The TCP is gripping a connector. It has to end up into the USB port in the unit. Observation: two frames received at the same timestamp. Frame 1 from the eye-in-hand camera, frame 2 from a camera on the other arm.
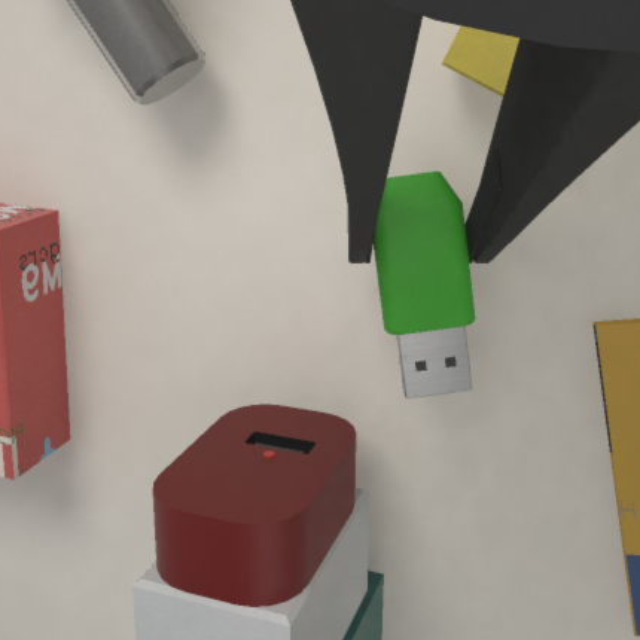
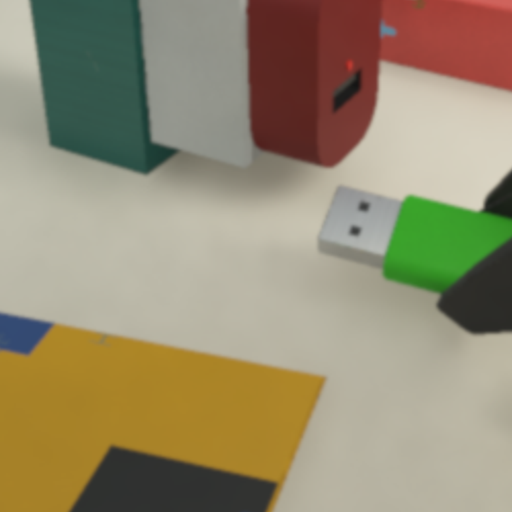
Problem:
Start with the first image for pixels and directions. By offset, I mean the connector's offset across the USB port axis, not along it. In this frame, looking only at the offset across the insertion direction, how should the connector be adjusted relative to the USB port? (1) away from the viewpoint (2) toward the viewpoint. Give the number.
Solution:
2
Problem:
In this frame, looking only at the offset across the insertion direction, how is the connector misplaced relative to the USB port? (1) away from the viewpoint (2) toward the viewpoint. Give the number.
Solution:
1
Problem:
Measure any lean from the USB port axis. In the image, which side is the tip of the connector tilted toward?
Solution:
Right
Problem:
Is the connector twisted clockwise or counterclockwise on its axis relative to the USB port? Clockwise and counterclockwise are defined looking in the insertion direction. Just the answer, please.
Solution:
counterclockwise
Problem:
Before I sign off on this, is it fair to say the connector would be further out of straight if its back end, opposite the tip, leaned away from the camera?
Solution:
Yes
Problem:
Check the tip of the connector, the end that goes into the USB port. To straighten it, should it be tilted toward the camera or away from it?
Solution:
Away from it
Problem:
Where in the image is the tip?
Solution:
[437, 391]
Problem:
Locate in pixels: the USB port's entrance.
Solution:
[280, 442]
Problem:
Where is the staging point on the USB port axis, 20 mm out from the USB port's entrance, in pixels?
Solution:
[279, 339]
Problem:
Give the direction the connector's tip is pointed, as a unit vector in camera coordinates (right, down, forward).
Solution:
[0.14, 0.98, 0.13]
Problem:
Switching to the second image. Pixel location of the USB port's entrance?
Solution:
[347, 90]
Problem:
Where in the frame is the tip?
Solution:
[328, 218]
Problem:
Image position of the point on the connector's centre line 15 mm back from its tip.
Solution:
[411, 239]
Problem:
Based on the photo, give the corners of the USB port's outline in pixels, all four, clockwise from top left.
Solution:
[333, 91], [362, 67], [361, 89], [332, 114]
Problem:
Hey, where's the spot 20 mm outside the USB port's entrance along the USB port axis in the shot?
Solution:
[443, 113]
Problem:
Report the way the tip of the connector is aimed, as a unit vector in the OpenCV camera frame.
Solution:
[-0.96, -0.23, 0.18]
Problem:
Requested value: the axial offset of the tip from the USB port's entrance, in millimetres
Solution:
9.5
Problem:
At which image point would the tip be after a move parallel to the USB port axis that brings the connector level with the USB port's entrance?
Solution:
[280, 204]
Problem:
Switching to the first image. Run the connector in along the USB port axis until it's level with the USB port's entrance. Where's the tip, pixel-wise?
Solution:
[435, 439]
